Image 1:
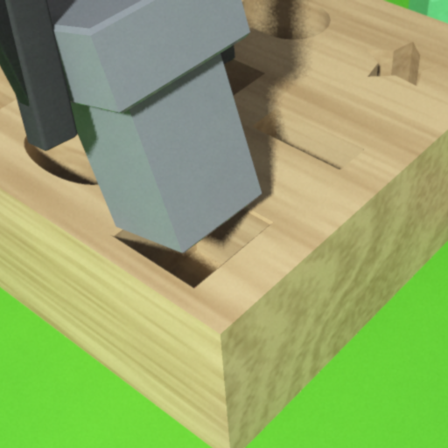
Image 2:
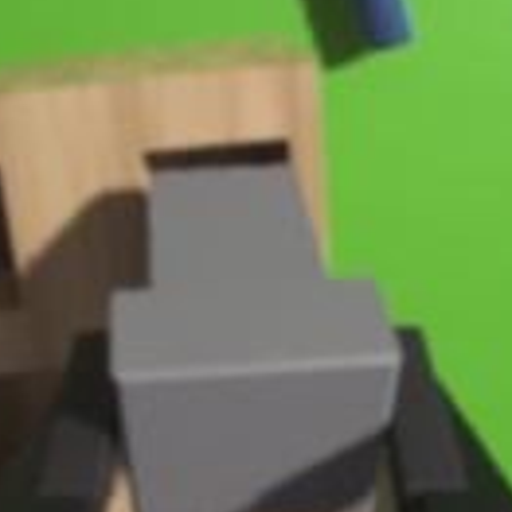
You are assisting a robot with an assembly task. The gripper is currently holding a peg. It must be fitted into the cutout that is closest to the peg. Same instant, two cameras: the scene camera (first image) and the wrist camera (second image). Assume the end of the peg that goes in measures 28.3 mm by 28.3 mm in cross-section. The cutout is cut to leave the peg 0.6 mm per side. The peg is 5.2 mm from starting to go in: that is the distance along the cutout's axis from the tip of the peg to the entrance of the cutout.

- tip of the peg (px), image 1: (188, 213)
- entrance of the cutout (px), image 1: (191, 228)
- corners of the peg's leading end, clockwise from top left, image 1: (122, 228), (193, 179), (257, 198), (184, 253)
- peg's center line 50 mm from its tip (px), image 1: (125, 35)
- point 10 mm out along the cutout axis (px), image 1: (188, 200)
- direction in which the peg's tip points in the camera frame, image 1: [0.27, 0.80, 0.53]
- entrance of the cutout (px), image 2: (220, 215)
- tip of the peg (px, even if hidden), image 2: (222, 224)
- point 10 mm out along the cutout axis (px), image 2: (222, 230)
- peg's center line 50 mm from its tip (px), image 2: (249, 406)
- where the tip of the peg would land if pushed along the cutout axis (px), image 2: (220, 216)
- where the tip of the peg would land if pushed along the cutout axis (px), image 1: (190, 228)

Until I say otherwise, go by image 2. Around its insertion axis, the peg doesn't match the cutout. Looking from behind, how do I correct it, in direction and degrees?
Counter-clockwise by 3°

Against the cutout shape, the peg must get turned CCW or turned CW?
CCW

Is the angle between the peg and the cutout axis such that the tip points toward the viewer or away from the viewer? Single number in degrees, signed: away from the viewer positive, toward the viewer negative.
-17
